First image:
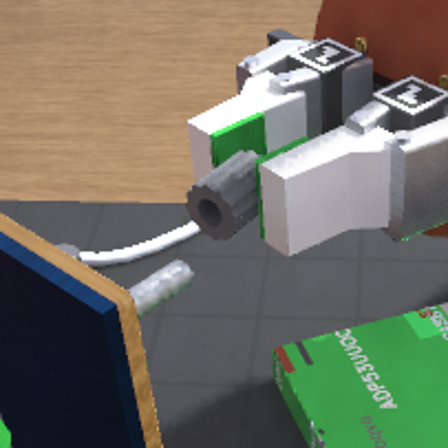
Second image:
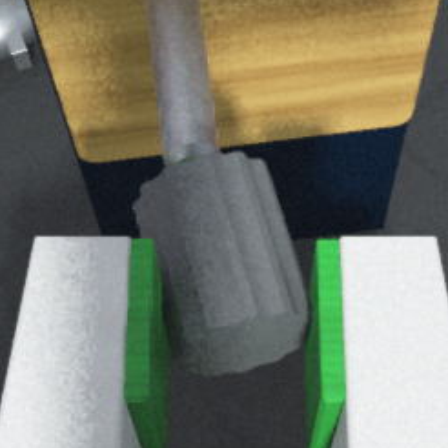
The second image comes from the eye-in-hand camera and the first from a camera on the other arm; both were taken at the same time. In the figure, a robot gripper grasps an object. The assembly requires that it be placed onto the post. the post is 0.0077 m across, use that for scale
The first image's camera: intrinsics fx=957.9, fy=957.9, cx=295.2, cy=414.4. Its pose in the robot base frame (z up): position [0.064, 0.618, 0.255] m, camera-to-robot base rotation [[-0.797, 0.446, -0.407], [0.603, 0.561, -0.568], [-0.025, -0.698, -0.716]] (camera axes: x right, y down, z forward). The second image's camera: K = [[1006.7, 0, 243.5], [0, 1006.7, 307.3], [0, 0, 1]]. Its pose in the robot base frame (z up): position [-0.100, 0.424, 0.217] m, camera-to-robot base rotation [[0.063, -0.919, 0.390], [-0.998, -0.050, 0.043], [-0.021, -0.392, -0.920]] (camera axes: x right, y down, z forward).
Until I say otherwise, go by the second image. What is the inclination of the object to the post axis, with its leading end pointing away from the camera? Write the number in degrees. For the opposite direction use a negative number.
-1
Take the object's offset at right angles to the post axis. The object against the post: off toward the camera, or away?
toward the camera
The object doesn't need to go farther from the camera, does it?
Yes, it does.
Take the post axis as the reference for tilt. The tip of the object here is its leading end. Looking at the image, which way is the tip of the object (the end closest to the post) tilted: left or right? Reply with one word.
left
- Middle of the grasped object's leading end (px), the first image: x=210, y=213
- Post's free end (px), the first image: x=186, y=270
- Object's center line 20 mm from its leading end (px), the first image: x=255, y=178
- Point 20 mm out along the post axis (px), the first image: x=239, y=236
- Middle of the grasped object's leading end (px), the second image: x=202, y=191
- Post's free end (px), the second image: x=193, y=166
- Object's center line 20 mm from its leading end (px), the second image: x=247, y=345
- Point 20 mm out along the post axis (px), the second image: x=211, y=303
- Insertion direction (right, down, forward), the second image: [-0.13, -0.91, 0.39]
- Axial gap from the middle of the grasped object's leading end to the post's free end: 10.8 mm
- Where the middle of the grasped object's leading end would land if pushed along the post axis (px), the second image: x=192, y=114
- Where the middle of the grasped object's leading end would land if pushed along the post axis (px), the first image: x=179, y=231
